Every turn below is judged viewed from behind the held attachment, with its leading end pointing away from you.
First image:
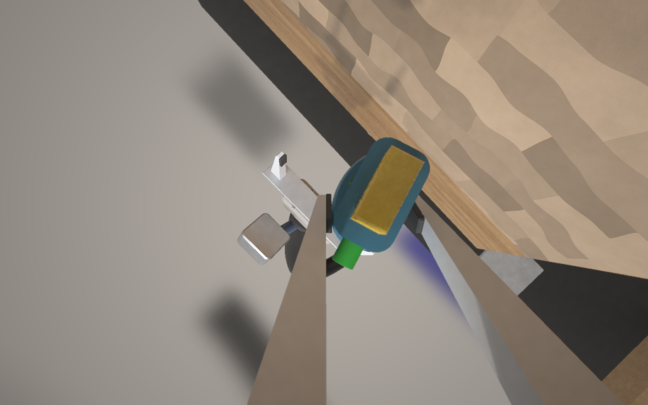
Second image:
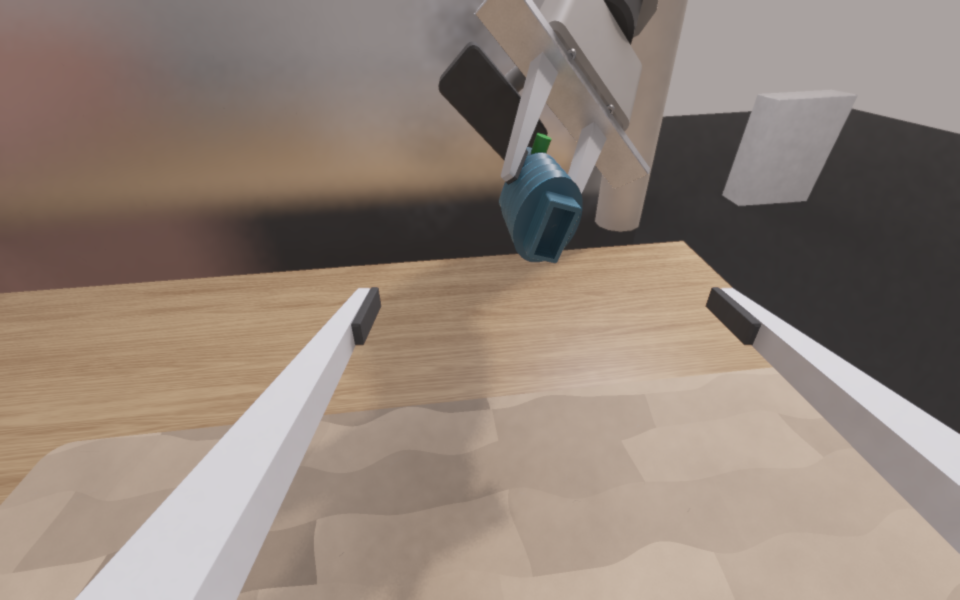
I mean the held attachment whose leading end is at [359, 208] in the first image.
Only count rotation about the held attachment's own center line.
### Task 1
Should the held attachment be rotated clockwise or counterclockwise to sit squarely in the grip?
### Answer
counterclockwise
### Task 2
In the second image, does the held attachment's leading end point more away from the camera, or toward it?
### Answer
toward
